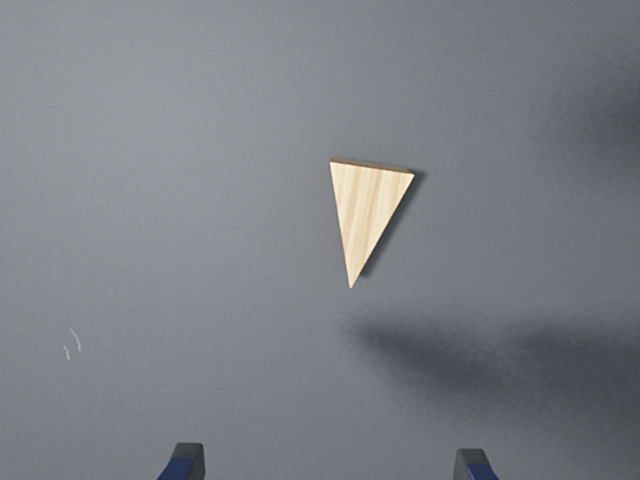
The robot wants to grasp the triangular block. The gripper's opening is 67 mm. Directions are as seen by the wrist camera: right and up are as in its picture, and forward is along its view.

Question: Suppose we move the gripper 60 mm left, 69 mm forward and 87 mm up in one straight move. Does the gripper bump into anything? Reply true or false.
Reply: false
